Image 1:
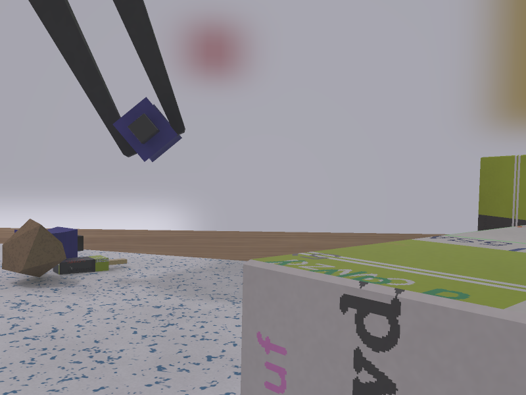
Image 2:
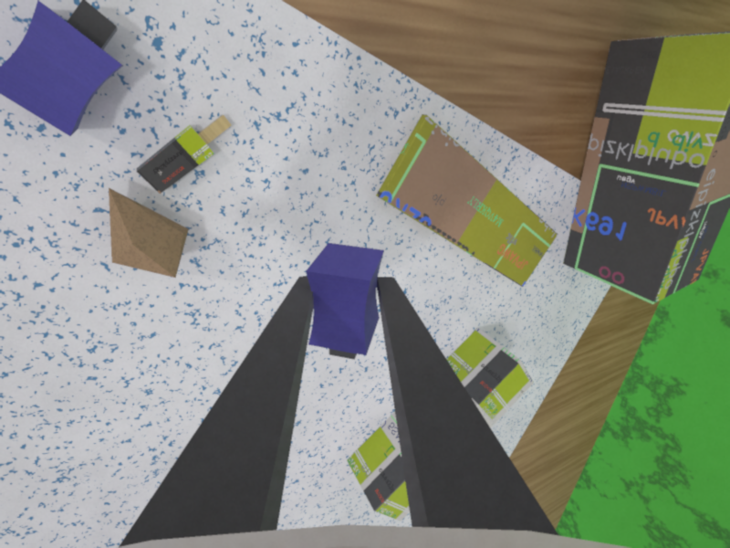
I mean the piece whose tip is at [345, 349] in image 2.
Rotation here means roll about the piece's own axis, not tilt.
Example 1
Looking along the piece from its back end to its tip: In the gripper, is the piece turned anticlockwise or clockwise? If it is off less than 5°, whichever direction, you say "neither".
clockwise
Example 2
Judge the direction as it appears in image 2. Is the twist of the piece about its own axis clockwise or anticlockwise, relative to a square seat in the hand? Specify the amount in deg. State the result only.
15° clockwise
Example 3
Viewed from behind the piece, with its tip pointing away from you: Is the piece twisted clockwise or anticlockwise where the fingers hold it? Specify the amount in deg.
15° clockwise
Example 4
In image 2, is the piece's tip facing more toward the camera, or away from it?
away
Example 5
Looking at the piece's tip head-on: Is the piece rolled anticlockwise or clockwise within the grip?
anticlockwise
